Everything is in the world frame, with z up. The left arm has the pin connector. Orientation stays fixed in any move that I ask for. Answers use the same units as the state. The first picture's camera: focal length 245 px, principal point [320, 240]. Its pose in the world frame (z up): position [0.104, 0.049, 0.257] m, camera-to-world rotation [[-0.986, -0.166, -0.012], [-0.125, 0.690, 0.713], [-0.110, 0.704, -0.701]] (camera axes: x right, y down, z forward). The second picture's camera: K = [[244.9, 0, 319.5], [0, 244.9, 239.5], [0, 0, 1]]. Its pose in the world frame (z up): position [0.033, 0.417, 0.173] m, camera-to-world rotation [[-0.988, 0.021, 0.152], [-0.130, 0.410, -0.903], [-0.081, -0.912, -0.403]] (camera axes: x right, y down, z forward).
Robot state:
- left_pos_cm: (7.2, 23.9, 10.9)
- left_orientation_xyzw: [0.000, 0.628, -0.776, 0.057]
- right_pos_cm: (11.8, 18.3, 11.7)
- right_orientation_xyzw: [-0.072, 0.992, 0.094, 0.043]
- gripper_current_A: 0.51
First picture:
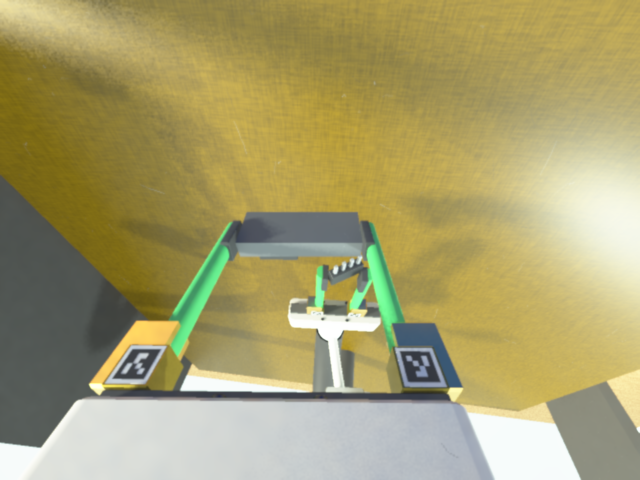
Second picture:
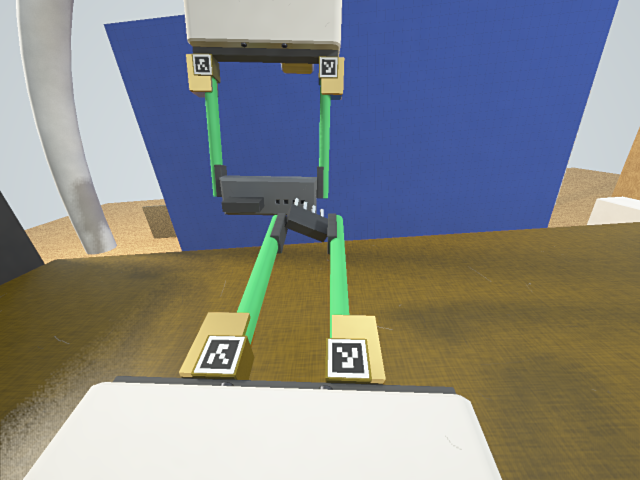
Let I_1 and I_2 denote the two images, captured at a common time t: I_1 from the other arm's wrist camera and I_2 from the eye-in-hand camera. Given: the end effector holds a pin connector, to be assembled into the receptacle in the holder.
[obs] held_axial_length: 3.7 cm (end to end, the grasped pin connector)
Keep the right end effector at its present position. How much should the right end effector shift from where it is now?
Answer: (0.0, 0.0, 0.0)
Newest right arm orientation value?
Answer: [-0.072, 0.992, 0.094, 0.043]
